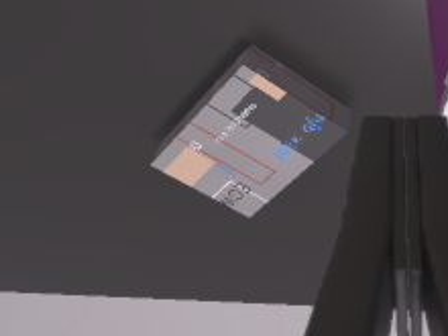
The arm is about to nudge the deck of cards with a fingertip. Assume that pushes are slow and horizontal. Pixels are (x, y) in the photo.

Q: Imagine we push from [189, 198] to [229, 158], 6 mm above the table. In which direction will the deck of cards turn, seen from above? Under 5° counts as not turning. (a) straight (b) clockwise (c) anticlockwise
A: a
